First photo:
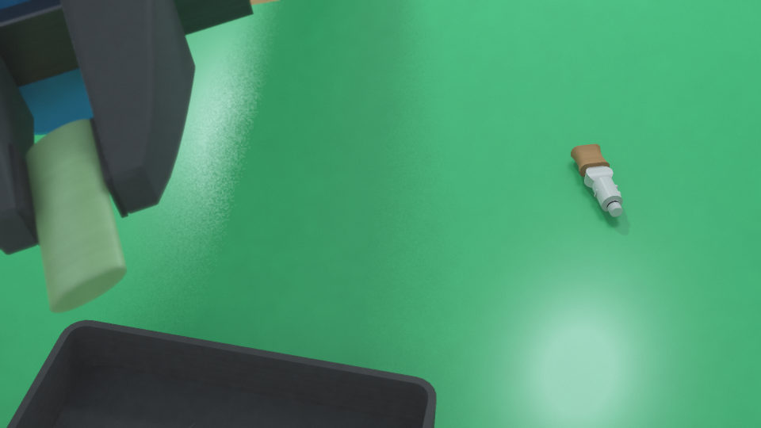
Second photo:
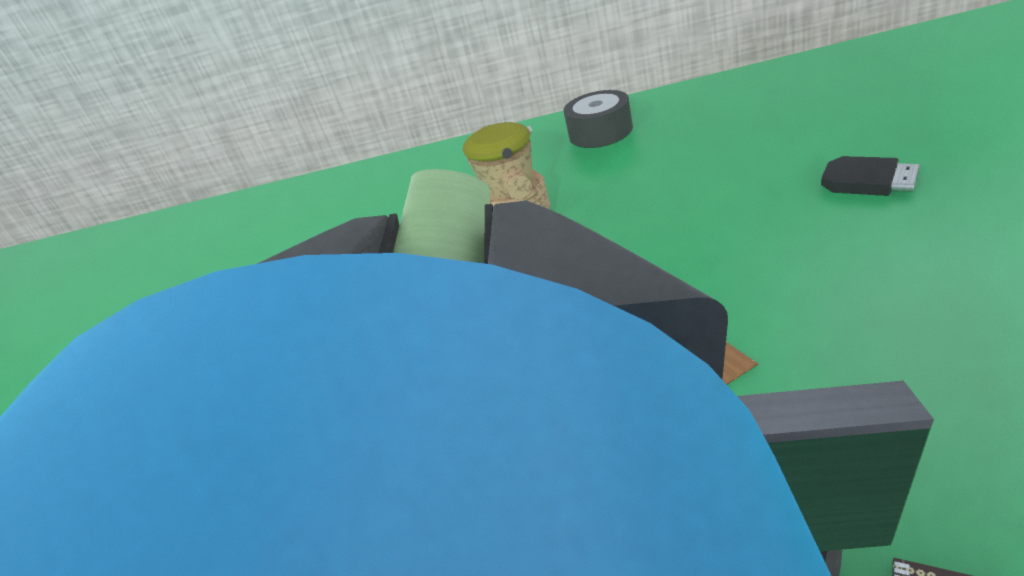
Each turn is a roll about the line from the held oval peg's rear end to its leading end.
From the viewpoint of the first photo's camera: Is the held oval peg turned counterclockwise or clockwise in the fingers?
counterclockwise
